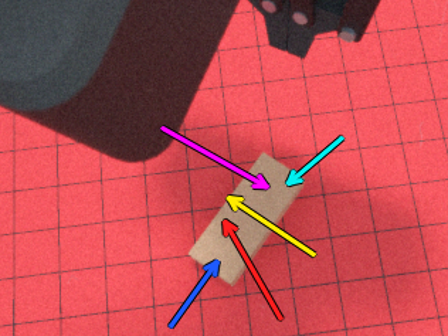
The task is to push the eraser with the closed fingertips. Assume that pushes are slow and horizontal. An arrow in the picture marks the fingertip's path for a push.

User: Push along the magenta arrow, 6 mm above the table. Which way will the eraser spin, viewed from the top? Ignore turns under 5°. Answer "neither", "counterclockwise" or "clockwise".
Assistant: clockwise
